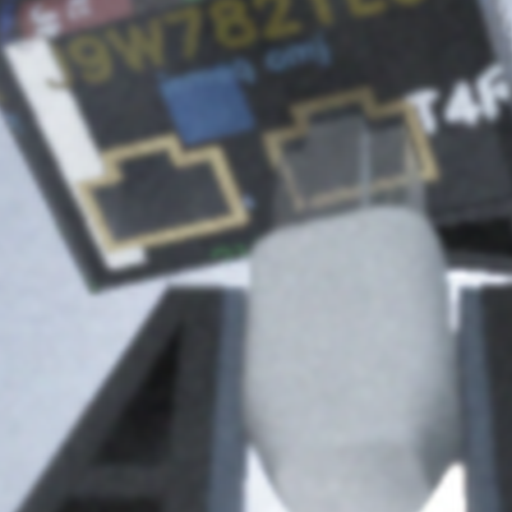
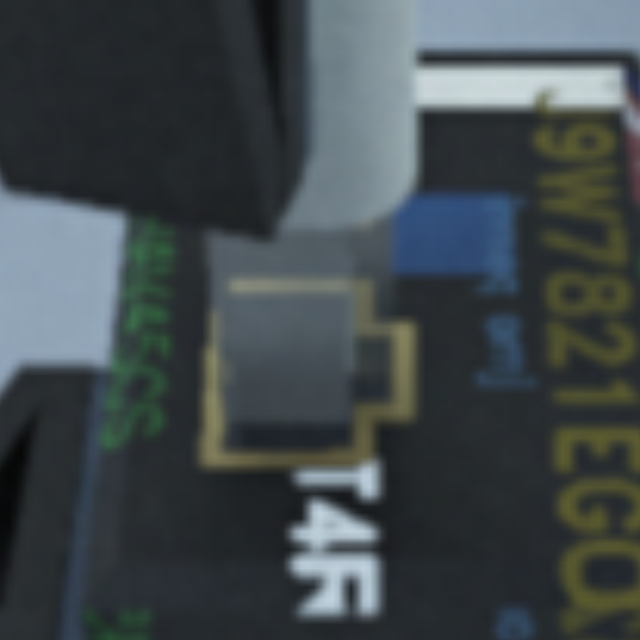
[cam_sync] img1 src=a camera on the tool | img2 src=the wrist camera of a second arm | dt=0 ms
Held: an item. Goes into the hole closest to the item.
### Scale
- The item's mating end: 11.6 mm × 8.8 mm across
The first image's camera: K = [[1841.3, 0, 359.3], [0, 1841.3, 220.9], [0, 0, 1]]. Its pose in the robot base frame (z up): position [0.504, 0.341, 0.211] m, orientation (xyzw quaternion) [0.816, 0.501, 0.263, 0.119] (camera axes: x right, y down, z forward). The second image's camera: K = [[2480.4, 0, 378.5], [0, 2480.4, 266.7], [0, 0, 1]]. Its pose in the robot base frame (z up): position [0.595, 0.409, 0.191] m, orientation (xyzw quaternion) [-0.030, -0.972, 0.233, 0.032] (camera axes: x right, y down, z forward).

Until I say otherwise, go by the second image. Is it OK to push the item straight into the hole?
Yes. It's lined up and straight, so slide it straight in.
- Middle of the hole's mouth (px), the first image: (351, 156)
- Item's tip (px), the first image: (351, 168)
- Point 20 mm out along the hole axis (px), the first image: (352, 299)
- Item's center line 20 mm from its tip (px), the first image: (352, 314)
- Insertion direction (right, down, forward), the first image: [-0.01, -0.61, 0.79]
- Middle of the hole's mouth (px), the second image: (290, 370)
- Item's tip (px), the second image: (289, 344)
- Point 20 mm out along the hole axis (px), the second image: (277, 79)
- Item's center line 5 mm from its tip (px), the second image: (286, 276)
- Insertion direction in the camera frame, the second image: [0.01, 0.72, 0.69]
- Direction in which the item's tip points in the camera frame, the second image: [0.01, 0.72, 0.69]
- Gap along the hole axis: 0.19 cm
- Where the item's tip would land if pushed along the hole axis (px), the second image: (290, 370)
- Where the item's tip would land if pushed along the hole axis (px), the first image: (351, 156)
